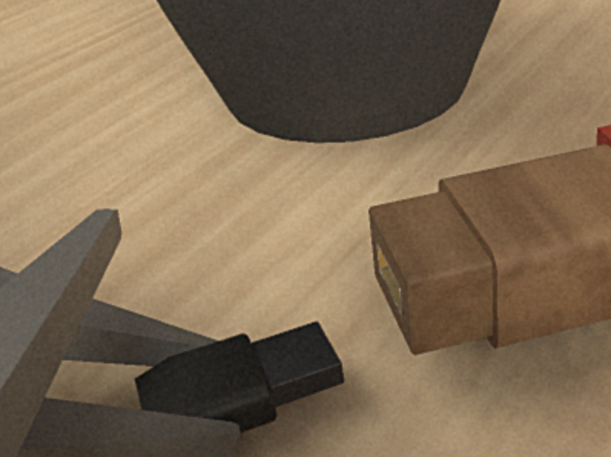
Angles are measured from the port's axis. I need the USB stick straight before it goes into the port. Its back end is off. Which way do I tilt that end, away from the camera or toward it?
Away from the camera.
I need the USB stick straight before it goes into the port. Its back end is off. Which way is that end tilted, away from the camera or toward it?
Toward the camera.
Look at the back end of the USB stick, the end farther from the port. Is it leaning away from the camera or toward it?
Toward it
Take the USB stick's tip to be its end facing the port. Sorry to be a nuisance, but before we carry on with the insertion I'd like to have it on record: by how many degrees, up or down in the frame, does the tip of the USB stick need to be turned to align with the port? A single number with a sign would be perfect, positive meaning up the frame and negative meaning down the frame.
-5°
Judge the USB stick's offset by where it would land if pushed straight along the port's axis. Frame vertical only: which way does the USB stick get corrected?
Toward the top
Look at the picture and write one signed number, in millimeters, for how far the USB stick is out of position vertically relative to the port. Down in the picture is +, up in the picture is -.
+9.0 mm
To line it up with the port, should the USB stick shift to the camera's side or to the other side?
the camera's side
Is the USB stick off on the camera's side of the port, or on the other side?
the other side
